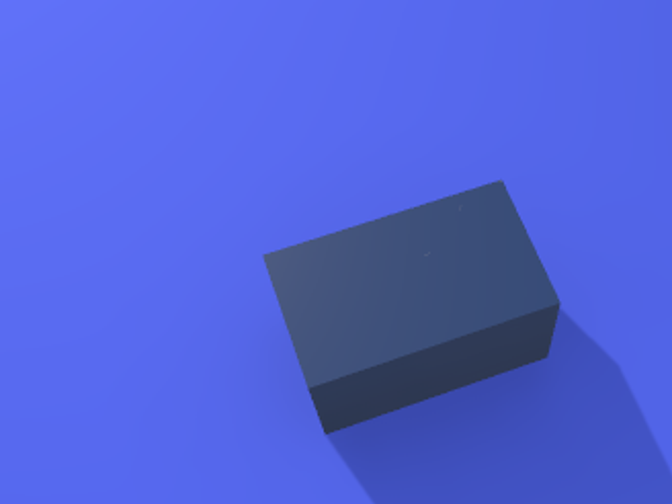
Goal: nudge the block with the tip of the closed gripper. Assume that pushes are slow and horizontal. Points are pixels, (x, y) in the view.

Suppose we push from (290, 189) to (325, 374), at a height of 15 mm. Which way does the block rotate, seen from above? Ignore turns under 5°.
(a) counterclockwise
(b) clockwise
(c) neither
a
